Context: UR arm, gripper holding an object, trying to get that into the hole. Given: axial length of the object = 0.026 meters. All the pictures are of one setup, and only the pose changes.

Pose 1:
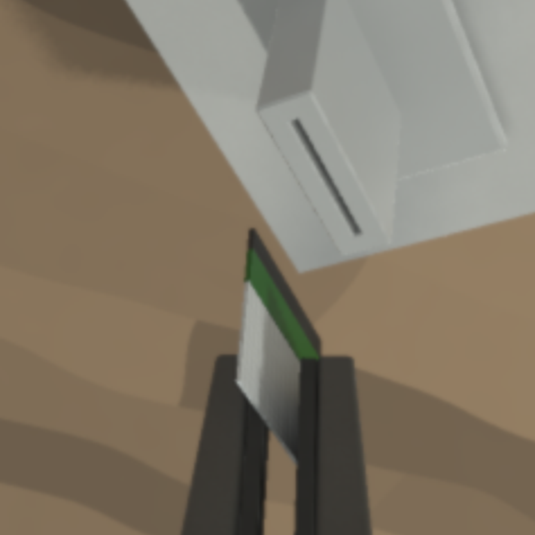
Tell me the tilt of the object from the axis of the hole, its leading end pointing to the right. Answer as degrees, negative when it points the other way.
-4
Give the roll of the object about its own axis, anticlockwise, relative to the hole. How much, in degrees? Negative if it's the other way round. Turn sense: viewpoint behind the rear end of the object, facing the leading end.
-2
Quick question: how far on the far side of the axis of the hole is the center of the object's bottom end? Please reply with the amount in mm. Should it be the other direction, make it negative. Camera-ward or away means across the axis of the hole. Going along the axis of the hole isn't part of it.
1.9
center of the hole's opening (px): (326, 180)
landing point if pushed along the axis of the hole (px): (302, 187)
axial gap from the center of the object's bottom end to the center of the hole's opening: 20.2 mm

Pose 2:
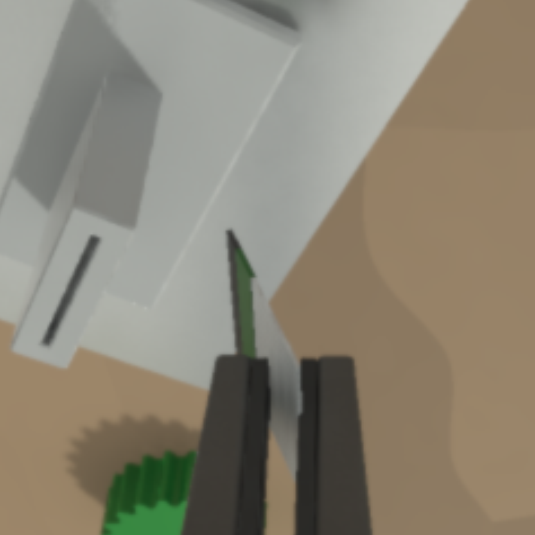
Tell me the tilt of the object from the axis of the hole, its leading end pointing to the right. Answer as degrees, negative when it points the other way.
-20
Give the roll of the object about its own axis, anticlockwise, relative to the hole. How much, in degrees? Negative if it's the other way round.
27
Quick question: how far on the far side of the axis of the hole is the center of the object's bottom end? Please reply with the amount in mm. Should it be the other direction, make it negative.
-6.0
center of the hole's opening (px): (68, 294)
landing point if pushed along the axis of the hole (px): (234, 292)
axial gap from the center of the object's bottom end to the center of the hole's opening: 0.7 mm

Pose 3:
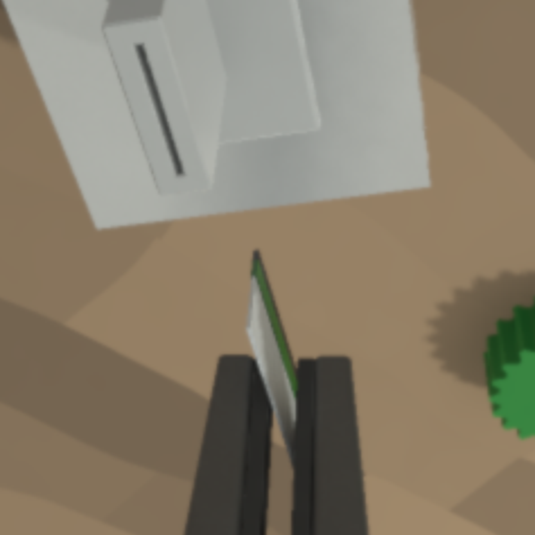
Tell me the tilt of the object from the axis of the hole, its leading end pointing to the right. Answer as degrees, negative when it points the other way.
1
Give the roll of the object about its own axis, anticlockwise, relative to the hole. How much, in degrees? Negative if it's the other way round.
6
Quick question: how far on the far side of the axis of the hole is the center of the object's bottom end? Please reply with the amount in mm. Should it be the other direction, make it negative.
11.1
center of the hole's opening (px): (159, 113)
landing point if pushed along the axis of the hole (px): (286, 192)
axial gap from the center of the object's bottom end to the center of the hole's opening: 28.8 mm

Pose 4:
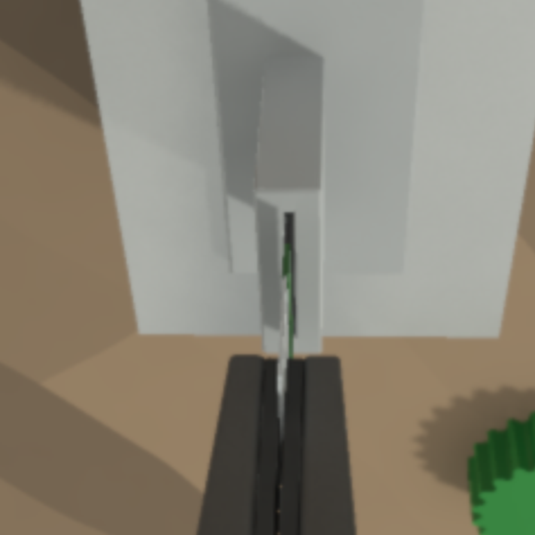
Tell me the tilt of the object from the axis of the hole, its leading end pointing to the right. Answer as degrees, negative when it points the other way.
0
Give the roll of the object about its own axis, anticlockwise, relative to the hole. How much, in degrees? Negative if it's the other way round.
0
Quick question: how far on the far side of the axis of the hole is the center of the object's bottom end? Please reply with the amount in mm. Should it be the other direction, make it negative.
0.0
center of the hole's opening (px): (289, 278)
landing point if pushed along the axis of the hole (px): (289, 278)
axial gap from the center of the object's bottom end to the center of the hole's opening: 1.7 mm

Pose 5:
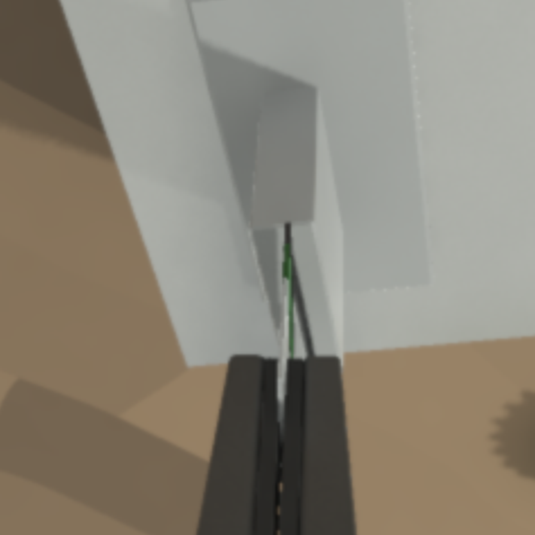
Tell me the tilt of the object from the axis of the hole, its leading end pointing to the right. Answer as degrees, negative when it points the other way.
0
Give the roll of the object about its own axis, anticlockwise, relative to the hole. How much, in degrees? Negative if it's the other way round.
-8
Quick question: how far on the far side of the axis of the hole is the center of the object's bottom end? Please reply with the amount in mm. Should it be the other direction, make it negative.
-5.7
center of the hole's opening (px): (299, 307)
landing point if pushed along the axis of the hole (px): (290, 276)
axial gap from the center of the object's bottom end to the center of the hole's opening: 1.9 mm

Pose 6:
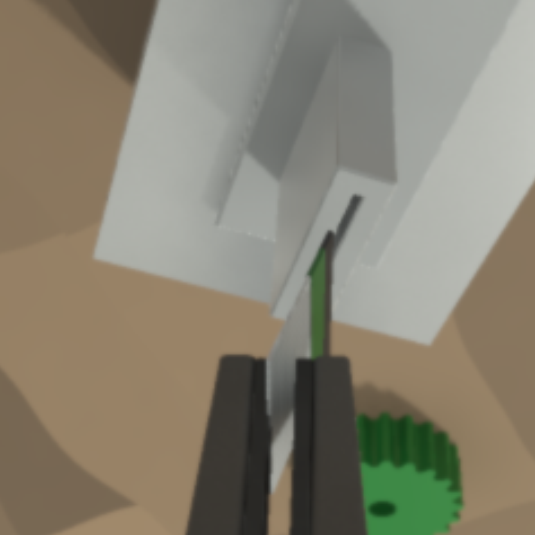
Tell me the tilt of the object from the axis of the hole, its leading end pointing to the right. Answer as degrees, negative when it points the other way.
15
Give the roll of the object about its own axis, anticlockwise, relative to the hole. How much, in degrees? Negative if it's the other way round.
19
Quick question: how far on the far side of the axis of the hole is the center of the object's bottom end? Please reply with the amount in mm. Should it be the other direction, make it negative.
0.1
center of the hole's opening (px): (329, 255)
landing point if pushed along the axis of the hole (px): (330, 255)
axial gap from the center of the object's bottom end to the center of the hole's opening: 8.4 mm

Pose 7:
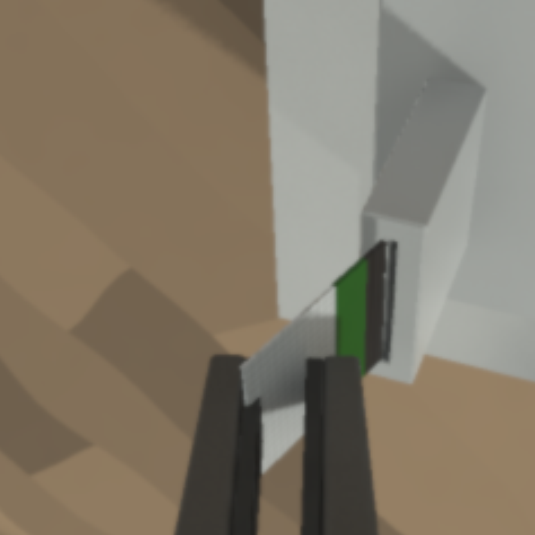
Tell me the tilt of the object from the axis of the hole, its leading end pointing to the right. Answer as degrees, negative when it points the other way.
19
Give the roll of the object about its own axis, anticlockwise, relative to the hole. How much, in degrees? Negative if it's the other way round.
0
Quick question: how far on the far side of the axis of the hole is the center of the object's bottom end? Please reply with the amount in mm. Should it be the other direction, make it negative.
-1.9
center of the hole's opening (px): (387, 305)
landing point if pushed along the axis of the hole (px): (385, 293)
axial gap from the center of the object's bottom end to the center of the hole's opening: 1.8 mm

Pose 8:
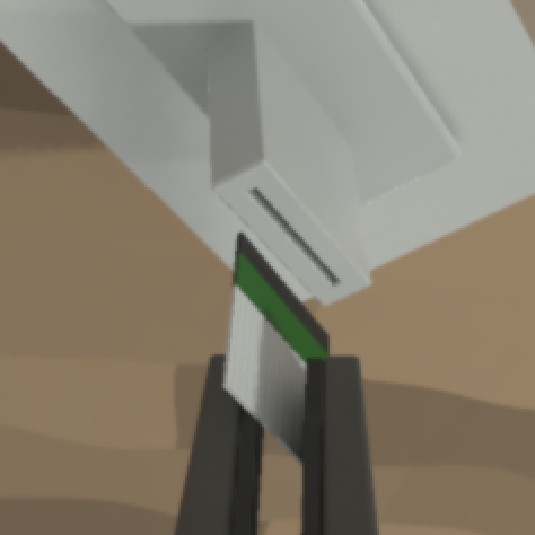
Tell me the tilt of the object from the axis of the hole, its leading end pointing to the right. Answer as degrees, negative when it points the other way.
5
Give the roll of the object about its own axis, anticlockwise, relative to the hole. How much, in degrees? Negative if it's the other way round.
0
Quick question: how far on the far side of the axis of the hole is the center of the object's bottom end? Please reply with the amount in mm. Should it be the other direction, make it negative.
-1.6
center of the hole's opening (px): (296, 239)
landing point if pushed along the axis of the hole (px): (281, 232)
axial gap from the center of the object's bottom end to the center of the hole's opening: 10.3 mm
